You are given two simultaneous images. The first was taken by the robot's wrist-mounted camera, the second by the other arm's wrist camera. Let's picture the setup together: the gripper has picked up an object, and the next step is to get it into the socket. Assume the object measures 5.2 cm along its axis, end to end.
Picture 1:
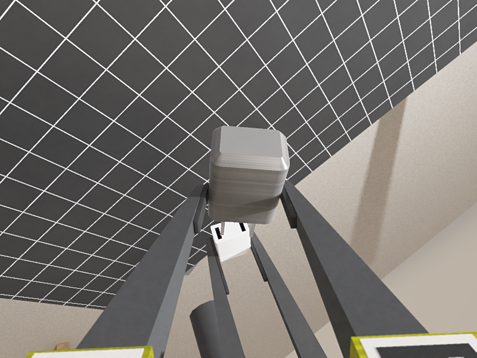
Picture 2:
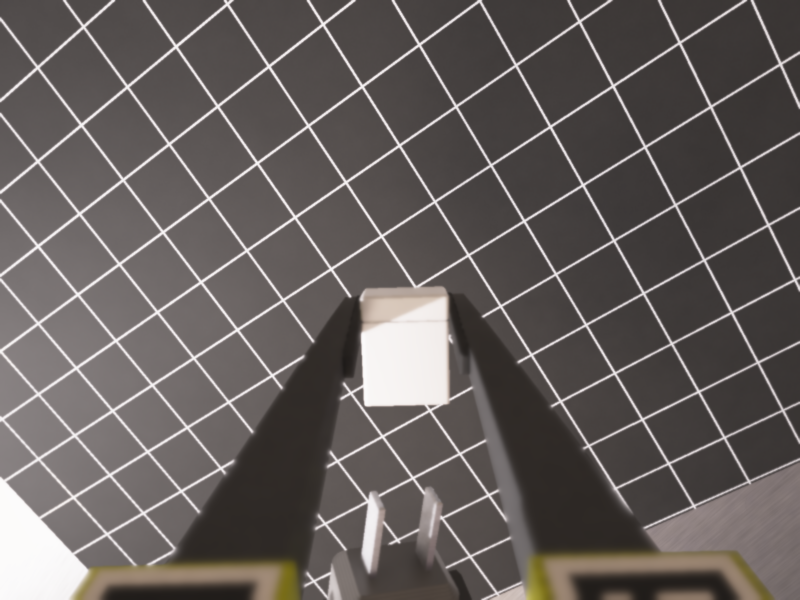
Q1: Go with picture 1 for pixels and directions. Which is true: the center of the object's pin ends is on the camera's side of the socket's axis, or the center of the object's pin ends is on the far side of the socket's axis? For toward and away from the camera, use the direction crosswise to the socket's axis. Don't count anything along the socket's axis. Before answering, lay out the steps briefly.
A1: Picture 1: tip at [236, 230], socket at [230, 229]
Picture 2: tip at [406, 496], socket at [407, 395]
Let g be the gap along the axis, d the offset away from picture 1's camera, and s the offset to the right in picture 1
s ≈ 2.9 mm
In picture 1 it looks -0.9 mm out along the axis: 0.47 g + 0.88 d - 0.02 s = -0.9
In picture 2 it looks 20.9 mm out along the axis: 0.93 g - 0.35 d + 0.07 s = 20.9
Solving: g = 18.2 mm, d = -10.7 mm
So: Camera's side
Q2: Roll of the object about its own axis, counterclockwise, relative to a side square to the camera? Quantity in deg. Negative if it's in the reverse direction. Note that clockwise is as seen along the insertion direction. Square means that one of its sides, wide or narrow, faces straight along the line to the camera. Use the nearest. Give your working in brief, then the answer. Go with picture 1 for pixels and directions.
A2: Across its tip, its midline runs from [220, 229] to [252, 231]
Square to the camera, that would run from [220, 227] to [252, 233]
So it's rolled about 7° counterclockwise
So: 7
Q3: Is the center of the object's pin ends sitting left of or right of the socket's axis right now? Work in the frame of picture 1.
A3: Right
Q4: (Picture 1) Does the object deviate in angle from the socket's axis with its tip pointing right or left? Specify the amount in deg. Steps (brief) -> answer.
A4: Tip at [236, 230]
50 mm back along its center line: [250, 146]
If it were straight, that would be at [229, 156]
The difference has a component of 22.6 px right
At about 3.09 px/mm, that's 22.6 / 3.09 = 7.3 mm
Its back end leans asin(7.3 / 50) = 8° that way, so its tip points left
So: Left, 8°
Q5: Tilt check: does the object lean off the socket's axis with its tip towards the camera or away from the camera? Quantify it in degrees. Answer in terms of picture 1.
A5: Towards, 4°
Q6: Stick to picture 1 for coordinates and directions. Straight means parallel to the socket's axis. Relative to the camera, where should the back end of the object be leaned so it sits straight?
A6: Toward the camera
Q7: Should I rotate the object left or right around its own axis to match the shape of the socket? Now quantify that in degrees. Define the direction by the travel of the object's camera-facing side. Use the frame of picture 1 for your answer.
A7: Right, 19°
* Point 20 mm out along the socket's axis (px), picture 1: [227, 208]
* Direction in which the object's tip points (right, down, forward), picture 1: [-0.09, 0.67, 0.73]
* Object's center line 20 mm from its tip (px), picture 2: [394, 576]
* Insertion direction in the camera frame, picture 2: [-0.03, -0.98, -0.19]
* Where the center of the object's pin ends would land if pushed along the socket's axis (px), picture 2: [404, 415]
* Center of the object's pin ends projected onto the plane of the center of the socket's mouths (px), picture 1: [238, 248]
